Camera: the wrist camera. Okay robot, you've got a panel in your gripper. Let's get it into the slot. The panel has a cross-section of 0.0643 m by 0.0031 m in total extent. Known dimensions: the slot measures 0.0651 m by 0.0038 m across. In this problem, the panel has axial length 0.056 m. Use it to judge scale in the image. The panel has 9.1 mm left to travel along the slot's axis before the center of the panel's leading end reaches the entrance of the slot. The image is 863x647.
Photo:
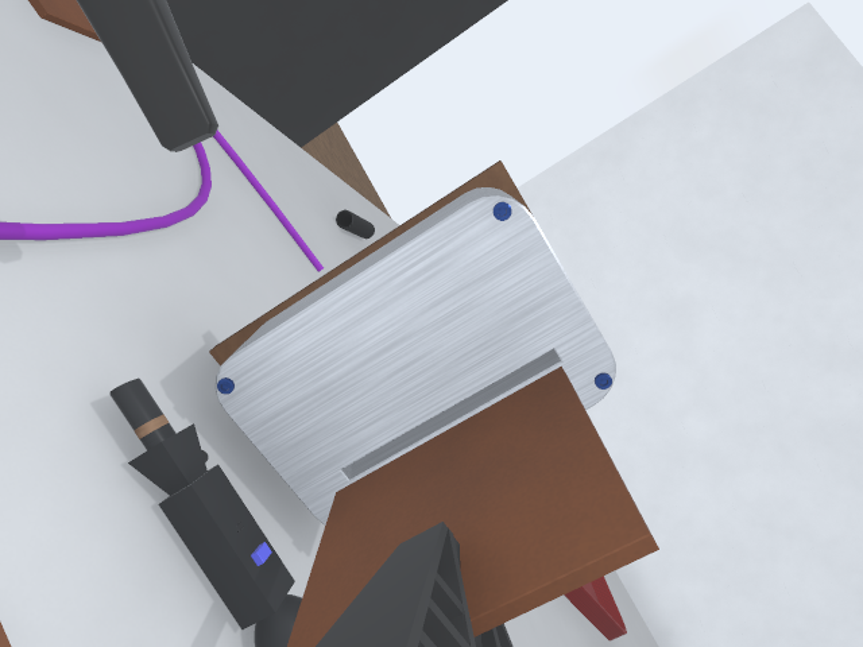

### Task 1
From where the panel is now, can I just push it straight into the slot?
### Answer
Yes. It's lined up and straight, so push it straight in.

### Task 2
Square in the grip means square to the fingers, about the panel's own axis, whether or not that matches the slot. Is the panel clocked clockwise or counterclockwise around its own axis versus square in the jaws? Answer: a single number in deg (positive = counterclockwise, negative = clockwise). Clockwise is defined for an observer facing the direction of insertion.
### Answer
0
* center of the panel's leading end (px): [447, 436]
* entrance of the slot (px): [447, 417]
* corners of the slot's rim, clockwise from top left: [340, 470], [554, 349], [561, 361], [349, 480]
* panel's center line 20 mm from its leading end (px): [447, 486]
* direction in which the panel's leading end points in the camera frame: [0.01, -0.31, 0.95]
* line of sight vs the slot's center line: 29°
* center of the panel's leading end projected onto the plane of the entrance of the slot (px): [447, 417]
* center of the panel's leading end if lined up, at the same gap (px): [447, 436]
